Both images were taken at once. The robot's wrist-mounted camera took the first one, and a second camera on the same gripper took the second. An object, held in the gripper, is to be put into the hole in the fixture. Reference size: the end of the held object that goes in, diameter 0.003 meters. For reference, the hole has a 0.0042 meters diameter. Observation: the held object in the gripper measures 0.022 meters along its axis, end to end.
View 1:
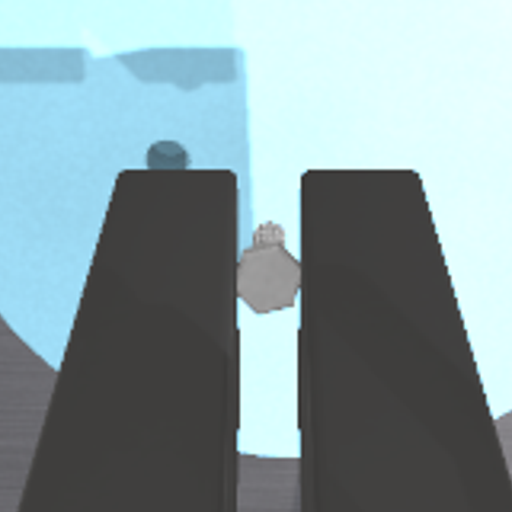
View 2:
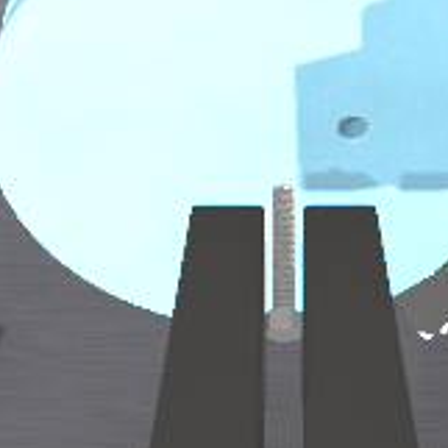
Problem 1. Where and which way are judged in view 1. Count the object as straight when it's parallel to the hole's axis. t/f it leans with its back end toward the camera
true

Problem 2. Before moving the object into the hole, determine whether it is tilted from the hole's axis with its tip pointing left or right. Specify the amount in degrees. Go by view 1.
2 deg right

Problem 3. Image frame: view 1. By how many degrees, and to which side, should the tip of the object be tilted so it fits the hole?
2° to the left

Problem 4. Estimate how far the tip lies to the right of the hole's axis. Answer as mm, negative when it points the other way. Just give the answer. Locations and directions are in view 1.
10

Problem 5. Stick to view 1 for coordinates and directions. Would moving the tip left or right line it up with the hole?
Left

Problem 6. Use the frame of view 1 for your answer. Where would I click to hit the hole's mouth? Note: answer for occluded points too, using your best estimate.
(166, 161)

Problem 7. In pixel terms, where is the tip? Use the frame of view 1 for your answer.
(269, 237)

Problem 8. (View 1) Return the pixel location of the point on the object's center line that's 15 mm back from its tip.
(268, 266)

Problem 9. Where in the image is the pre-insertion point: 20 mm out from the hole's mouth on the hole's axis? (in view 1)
(149, 255)

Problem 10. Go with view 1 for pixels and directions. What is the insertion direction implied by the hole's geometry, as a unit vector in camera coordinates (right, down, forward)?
[0.00, -0.38, 0.93]

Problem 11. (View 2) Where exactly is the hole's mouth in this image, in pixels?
(353, 129)

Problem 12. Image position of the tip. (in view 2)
(283, 189)

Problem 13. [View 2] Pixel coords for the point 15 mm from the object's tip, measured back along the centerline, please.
(284, 288)

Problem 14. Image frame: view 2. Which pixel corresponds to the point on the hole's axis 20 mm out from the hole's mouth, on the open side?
(359, 223)

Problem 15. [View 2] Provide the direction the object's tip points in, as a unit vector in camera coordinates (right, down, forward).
[-0.01, -0.89, 0.46]

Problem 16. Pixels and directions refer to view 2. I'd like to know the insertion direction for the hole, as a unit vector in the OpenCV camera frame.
[0.00, -0.70, 0.71]

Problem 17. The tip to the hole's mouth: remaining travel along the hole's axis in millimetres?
14 mm

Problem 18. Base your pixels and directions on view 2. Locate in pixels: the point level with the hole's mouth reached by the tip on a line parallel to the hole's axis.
(283, 123)

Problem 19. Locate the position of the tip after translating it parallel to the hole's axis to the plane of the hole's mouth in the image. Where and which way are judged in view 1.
(269, 171)

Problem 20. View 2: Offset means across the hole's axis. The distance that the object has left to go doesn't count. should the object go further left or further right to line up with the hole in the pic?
further right

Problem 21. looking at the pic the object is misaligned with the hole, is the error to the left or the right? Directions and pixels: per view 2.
to the left
